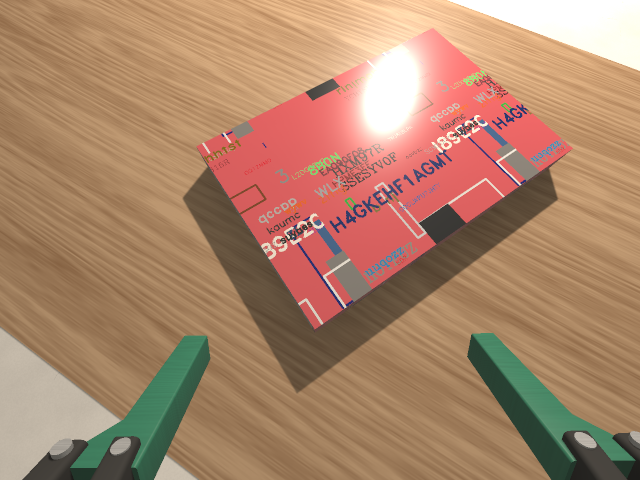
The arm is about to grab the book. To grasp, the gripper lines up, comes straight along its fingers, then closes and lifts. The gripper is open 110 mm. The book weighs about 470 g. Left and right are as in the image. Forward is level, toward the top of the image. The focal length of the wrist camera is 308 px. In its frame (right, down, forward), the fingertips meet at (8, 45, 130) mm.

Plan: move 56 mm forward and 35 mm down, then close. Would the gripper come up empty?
Yes.
